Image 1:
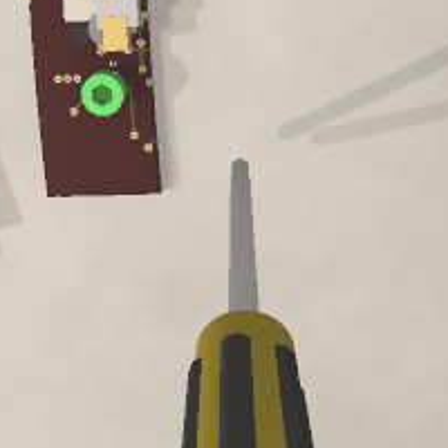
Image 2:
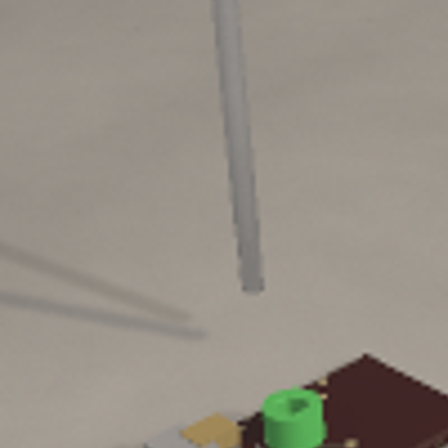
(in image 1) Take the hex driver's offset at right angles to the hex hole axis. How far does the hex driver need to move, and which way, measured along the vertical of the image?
15.0 mm toward the top
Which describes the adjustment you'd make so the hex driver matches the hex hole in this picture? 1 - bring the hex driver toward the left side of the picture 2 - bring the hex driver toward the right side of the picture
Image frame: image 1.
1
